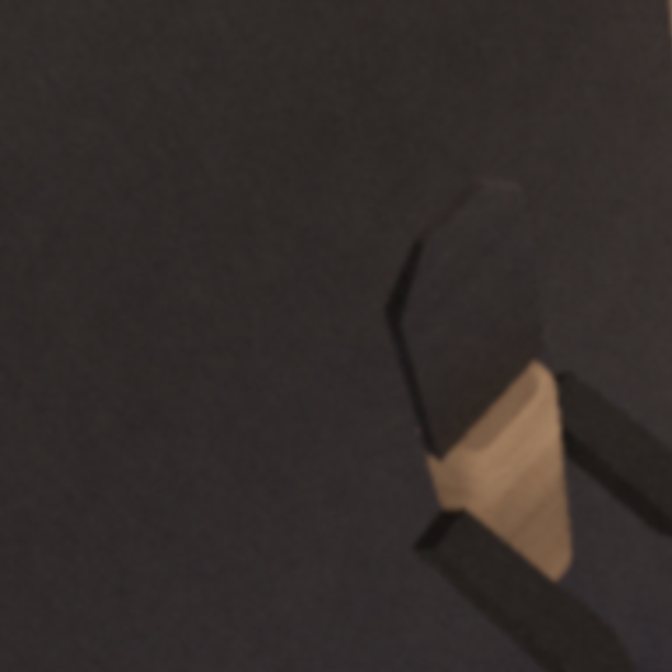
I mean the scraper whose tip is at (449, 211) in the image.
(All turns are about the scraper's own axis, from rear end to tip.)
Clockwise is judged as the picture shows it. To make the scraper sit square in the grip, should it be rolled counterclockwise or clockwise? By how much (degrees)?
5 deg counterclockwise
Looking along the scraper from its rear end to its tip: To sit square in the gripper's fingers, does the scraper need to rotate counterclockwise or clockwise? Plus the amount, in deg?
5 deg clockwise
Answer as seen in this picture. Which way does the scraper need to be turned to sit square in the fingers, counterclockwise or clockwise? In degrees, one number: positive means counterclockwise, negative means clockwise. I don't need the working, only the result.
5
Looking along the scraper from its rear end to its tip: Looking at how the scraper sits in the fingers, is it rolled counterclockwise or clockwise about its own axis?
Counterclockwise
